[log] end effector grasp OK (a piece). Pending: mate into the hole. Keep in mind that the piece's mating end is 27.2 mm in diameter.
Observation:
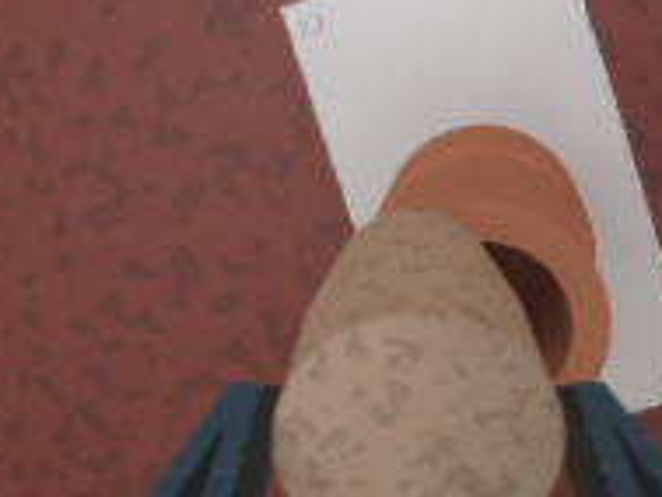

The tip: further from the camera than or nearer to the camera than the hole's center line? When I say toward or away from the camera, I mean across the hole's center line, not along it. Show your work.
Tip at [413, 284], hole at [479, 330]
Gap along the axis ≈ 11.8 mm
Pushed straight in, it lands at [419, 263]
Its miss has a component of 59.0 px nearer to the camera
Scale that way ≈ 6.45 px/mm
Offset = 59.0 / 6.45 = 9.1 mm
Answer: nearer
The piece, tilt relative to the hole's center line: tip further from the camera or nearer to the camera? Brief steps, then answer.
Tip at [413, 284]
30 mm back along its center line: [416, 381]
If it were straight, that would be at [394, 356]
The difference has a component of 22.4 px further from the camera
At about 8.42 px/mm, that's 22.4 / 8.42 = 2.7 mm
Its back end leans asin(2.7 / 30) = 5° that way, so its tip points nearer to the camera
Answer: nearer
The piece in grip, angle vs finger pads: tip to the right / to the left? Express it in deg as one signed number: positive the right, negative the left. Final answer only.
0
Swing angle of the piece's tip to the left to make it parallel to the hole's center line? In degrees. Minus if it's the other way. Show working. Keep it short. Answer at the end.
Tip at [413, 284]
30 mm back along its center line: [416, 381]
If it were straight, that would be at [394, 356]
The difference has a component of 24.7 px to the right
At about 9.1 px/mm, that's 24.7 / 9.1 = 2.7 mm
Its back end leans asin(2.7 / 30) = 5° that way, so its tip points to the left
Answer: -5
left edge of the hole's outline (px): [387, 319]
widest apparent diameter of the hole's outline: 185 px
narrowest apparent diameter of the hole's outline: 173 px
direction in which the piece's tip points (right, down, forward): [0.00, -0.15, 0.99]
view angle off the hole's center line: 18°
